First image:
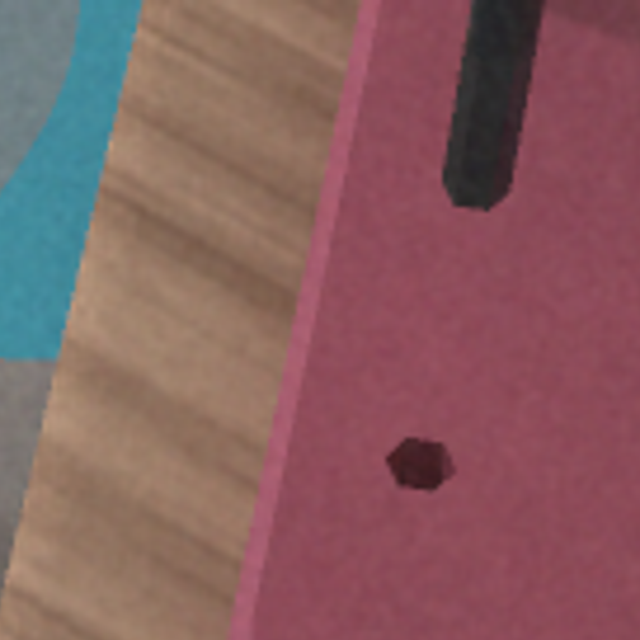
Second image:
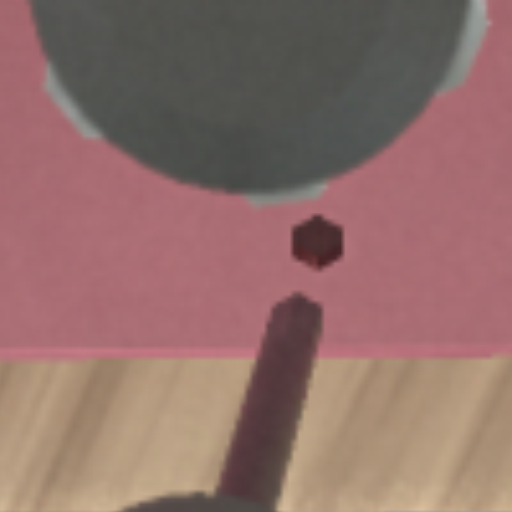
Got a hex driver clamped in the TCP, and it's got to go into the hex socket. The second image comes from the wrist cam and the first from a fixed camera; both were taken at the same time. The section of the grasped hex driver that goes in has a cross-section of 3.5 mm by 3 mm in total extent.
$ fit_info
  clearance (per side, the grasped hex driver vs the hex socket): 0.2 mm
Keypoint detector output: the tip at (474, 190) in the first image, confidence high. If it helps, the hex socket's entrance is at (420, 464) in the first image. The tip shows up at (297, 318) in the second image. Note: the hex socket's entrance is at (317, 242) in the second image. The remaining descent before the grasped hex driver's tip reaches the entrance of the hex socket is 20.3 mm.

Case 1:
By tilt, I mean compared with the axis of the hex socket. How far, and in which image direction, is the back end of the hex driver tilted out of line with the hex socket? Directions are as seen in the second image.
3° to the left

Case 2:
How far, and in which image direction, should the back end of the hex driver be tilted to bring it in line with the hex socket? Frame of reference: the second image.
3° to the right

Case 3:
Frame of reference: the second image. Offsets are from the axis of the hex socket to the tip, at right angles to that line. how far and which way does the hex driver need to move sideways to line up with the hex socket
0.9 mm right

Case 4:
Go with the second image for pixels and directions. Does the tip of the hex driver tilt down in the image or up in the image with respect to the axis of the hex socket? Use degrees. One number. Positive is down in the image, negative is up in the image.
-1

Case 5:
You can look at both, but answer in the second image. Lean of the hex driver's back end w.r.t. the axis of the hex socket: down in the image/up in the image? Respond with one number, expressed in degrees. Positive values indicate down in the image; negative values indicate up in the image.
1
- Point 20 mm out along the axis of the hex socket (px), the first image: (469, 206)
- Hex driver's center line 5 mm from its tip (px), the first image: (488, 116)
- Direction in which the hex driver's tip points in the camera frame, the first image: [-0.01, 0.53, 0.85]
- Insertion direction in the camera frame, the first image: [-0.01, 0.49, 0.87]
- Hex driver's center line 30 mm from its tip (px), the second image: (256, 463)
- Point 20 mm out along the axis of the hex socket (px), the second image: (311, 319)
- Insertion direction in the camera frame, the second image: [0.01, -0.42, 0.91]
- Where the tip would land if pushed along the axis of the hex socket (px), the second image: (304, 241)
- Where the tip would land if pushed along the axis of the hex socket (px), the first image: (425, 452)
